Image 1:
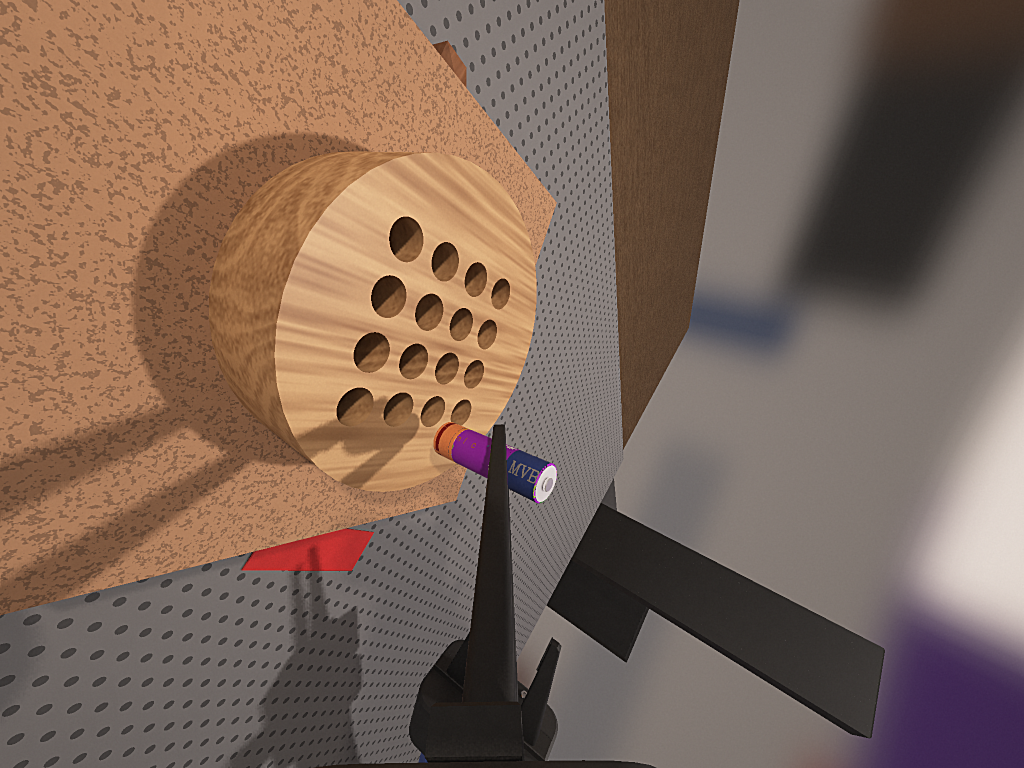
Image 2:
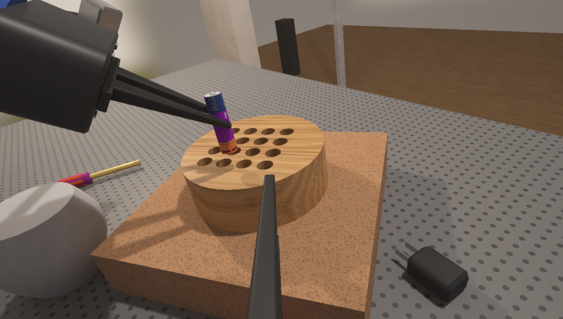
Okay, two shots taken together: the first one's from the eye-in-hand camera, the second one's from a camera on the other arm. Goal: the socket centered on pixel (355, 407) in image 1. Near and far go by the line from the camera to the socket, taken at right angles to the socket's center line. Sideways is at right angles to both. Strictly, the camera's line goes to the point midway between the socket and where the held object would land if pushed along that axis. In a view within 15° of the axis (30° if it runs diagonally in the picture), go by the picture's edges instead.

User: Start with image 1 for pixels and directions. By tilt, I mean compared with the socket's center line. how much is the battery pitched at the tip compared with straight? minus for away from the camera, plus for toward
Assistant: -6.1°
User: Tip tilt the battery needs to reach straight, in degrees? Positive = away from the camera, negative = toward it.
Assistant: -6.1°
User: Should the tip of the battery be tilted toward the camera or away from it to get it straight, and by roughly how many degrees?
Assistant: Toward the camera, 6.1°
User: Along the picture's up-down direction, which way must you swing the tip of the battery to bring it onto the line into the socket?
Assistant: Upward
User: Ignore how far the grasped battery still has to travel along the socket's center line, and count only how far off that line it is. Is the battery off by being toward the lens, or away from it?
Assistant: Away from the lens, 34.1 mm.
